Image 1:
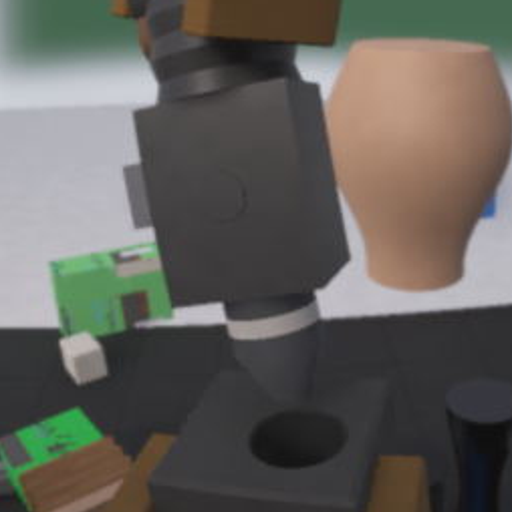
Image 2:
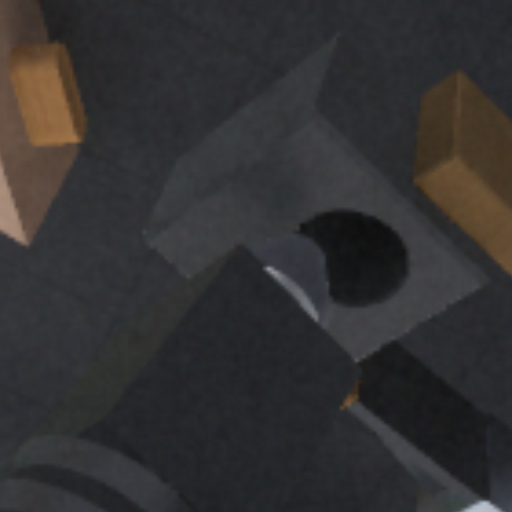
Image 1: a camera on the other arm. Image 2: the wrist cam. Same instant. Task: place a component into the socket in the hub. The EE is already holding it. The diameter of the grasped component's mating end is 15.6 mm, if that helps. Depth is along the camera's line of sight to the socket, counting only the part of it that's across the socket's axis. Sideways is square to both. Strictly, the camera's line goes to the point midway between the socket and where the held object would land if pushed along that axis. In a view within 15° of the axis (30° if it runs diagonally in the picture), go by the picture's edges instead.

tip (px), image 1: [293, 394]
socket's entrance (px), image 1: [297, 436]
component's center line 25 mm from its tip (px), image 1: [258, 253]
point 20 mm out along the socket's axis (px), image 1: [279, 331]
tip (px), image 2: [302, 255]
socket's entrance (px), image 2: [348, 259]
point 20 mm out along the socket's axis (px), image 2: [326, 357]
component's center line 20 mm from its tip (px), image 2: [237, 347]
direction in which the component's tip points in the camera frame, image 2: [0.31, -0.42, 0.85]
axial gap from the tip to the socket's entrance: 4 mm
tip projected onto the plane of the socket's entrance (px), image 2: [307, 237]
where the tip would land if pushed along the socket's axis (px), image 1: [296, 415]

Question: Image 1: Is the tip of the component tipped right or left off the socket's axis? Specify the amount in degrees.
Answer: 5° right

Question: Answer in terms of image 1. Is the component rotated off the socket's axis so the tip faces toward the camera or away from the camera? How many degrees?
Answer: 12° toward

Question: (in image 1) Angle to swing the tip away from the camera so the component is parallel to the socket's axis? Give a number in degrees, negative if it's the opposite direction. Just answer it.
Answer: 12

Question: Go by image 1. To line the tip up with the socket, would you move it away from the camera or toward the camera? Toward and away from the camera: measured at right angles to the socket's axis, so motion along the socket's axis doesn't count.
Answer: toward

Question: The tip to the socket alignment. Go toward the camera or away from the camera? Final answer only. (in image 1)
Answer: toward
